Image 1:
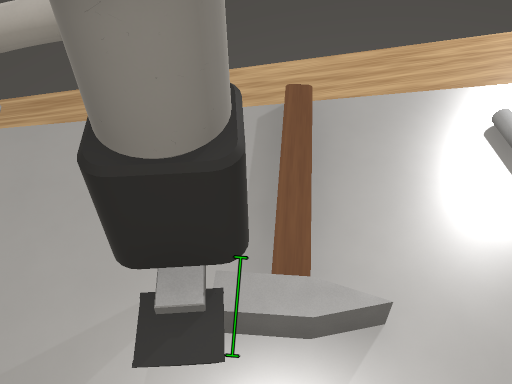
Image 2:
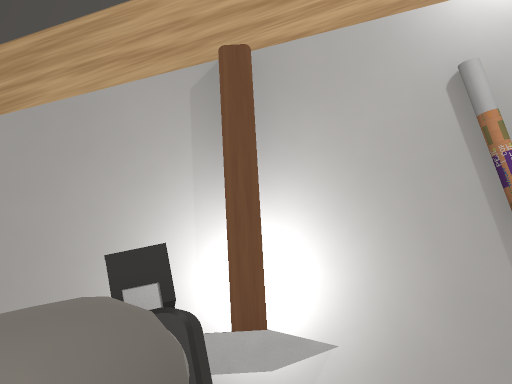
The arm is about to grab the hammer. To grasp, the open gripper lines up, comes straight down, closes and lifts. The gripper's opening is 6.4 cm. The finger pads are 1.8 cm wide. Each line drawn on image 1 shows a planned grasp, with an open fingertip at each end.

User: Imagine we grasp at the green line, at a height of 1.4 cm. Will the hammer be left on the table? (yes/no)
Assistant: no
